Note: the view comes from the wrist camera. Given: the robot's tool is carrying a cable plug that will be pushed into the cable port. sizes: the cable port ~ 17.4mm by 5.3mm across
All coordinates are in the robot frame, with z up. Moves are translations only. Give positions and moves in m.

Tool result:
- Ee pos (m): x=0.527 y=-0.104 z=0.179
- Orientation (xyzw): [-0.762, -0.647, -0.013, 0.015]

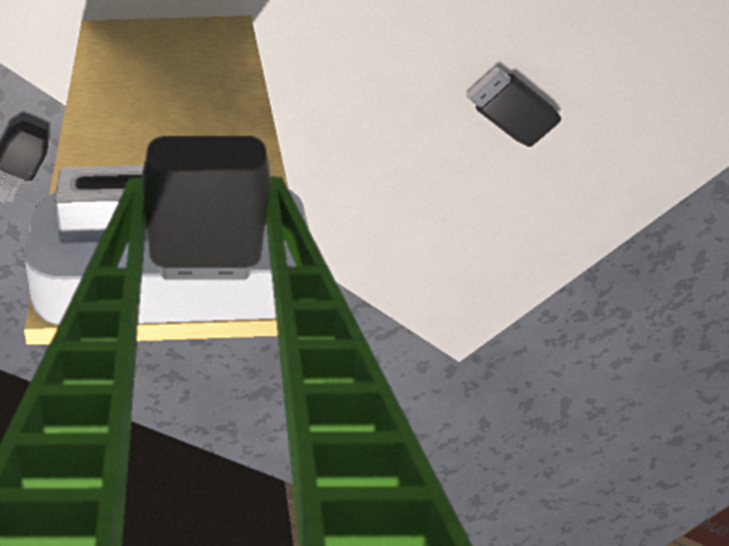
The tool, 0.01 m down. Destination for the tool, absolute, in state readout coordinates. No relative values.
x=0.527 y=-0.104 z=0.169
